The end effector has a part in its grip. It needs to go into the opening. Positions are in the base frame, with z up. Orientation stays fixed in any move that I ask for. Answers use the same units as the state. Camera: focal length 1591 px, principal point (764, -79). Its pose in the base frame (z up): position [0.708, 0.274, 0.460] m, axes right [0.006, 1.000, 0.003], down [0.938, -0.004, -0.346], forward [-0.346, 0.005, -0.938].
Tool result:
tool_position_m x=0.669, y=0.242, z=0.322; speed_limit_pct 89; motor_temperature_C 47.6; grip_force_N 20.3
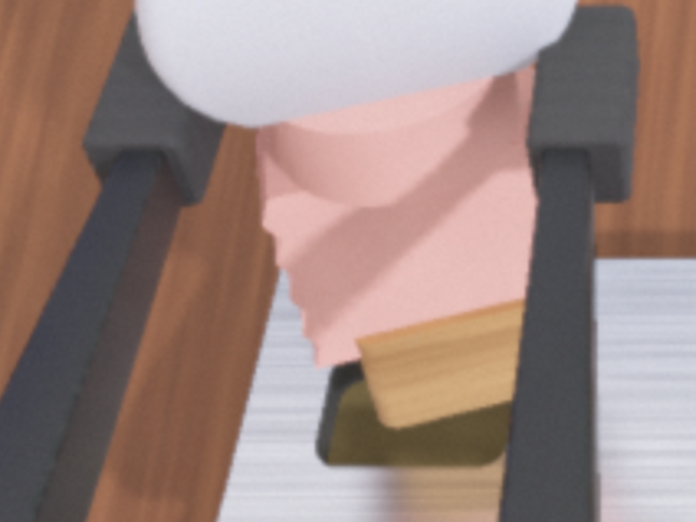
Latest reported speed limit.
89%
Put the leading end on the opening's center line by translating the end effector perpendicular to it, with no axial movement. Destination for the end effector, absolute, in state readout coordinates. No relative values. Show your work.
Now at x=0.669, y=0.242, z=0.322
Move by x=0.002, y=-0.005, z=0.001
x: 0.669 + 0.002 = 0.671
y: 0.242 - 0.005 = 0.237
z: 0.322 + 0.001 = 0.323
So: x=0.671, y=0.237, z=0.323
